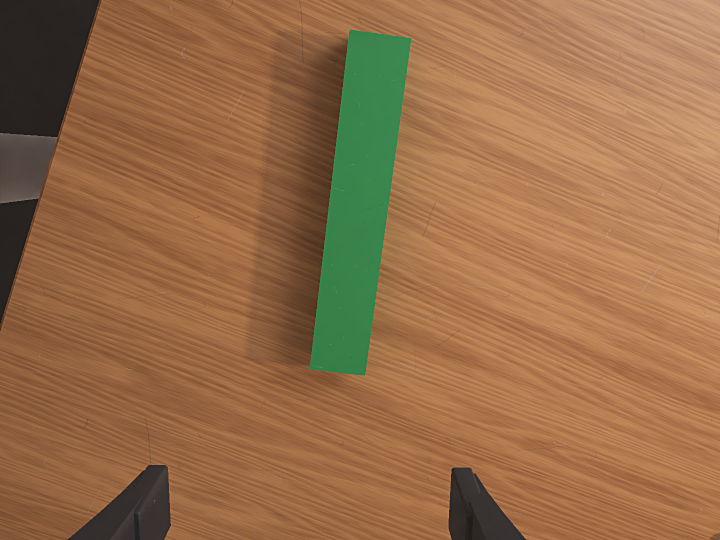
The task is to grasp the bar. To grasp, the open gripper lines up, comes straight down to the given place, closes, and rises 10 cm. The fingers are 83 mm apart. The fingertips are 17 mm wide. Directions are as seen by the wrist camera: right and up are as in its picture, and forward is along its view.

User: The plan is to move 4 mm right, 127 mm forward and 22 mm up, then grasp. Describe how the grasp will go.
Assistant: It's held firmly, and lifts cleanly.

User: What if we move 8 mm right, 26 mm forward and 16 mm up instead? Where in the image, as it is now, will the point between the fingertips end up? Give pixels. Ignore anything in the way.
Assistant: (341, 420)

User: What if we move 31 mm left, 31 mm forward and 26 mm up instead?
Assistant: (230, 387)

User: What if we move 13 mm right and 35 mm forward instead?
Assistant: (354, 458)

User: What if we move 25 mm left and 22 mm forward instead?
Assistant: (240, 471)
